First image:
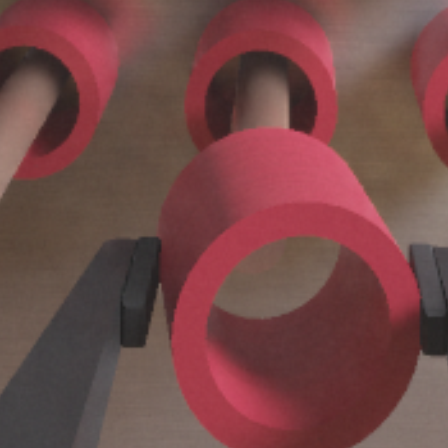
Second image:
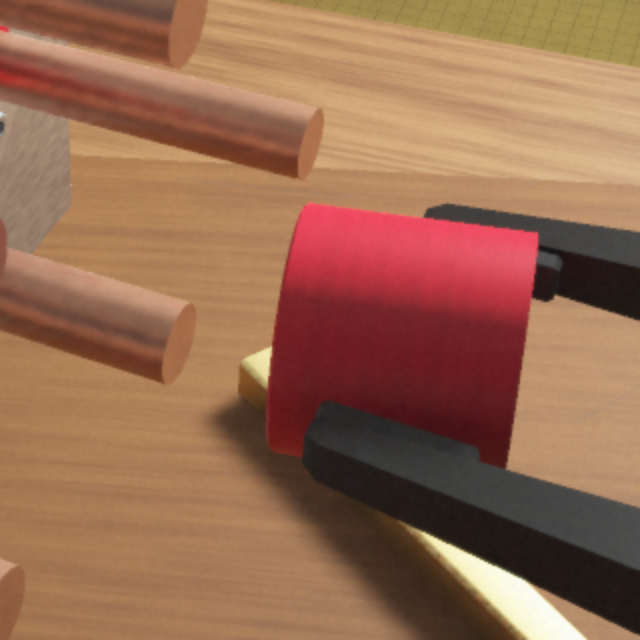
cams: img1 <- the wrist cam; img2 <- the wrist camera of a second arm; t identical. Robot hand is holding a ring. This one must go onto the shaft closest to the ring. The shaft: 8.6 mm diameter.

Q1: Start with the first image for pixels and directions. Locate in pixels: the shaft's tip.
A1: (250, 238)
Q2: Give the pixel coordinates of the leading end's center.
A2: (263, 236)
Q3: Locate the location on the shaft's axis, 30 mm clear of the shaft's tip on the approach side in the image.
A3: (239, 379)
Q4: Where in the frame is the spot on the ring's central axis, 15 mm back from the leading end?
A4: (287, 300)
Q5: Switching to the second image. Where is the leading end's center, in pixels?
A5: (289, 326)
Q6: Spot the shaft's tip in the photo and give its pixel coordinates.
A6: (179, 344)
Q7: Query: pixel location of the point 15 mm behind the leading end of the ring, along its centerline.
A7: (449, 351)
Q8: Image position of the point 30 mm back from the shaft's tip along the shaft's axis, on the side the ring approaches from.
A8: (478, 438)
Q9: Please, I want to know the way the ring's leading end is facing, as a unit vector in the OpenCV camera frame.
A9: [-0.95, -0.14, 0.29]
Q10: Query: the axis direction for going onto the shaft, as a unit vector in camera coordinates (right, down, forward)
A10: [-0.88, -0.26, 0.41]
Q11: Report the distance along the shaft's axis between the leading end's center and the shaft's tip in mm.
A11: 11 mm
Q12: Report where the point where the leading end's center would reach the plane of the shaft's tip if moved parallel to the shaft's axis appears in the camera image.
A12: (187, 296)
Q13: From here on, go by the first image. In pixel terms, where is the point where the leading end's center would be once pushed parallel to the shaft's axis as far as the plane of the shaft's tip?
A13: (265, 197)
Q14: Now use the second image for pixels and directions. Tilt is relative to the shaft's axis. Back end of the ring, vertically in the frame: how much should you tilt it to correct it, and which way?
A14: 8°, down
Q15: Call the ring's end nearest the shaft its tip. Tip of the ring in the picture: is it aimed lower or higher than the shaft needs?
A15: lower
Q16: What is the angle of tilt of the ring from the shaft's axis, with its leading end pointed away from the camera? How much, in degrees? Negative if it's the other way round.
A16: -7
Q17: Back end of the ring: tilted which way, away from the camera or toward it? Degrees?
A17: Away from the camera, 7°
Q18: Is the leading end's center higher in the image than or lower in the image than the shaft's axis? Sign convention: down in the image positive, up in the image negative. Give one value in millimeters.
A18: -5
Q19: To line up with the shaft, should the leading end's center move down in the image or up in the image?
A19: Down
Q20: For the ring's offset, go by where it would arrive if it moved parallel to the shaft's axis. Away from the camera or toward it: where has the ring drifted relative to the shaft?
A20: Toward it
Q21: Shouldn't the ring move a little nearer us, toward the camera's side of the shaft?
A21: No
